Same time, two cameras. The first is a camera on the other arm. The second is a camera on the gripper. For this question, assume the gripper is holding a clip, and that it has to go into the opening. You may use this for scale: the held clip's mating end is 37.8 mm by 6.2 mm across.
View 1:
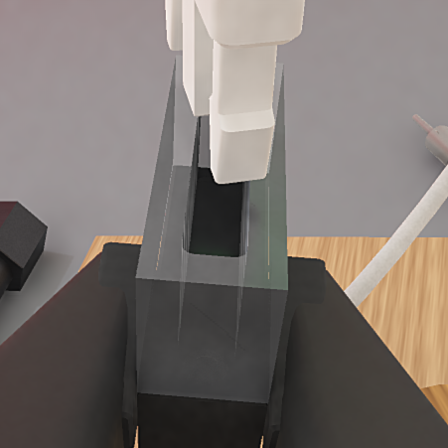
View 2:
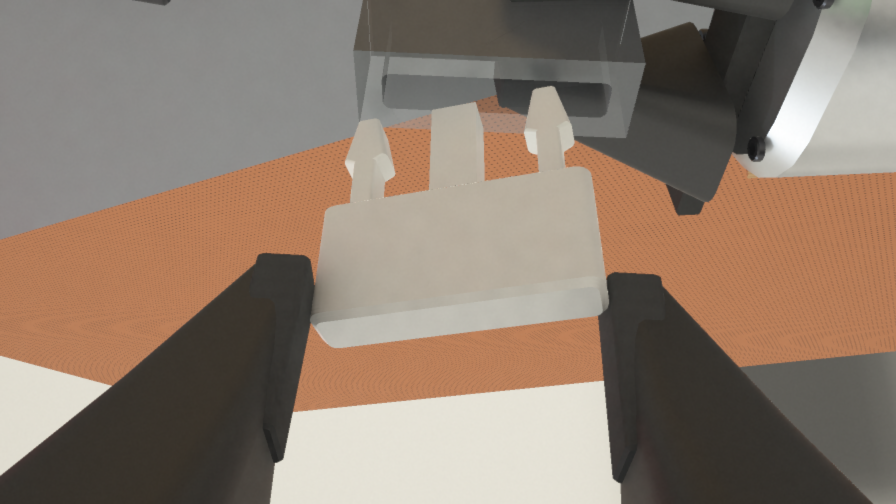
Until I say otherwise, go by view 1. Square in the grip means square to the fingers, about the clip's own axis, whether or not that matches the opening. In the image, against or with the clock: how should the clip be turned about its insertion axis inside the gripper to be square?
with the clock

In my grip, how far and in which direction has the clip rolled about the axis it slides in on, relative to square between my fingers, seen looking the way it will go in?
15° counterclockwise

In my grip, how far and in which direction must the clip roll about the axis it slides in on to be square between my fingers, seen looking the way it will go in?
15° clockwise

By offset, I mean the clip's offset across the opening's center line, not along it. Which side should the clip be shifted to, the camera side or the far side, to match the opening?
The camera side, 6 mm.

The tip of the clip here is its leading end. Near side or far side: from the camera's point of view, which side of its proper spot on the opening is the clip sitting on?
Far side

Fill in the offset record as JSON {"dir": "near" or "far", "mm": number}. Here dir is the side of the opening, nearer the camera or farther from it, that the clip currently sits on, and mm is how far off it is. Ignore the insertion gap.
{"dir": "far", "mm": 6}

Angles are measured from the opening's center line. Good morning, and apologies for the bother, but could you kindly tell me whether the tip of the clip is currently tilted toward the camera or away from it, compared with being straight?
Away

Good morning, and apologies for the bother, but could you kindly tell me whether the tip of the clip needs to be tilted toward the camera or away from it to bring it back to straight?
Toward

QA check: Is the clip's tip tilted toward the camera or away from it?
The tip is tilted 2° away from the camera.

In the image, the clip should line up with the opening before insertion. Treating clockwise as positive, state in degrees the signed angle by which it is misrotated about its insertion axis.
-15°

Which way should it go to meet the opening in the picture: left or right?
Right

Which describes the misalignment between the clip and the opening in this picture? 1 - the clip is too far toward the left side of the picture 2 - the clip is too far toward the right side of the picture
1

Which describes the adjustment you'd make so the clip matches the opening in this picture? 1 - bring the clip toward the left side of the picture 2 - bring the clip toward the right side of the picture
2

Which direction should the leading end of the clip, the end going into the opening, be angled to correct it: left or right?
left
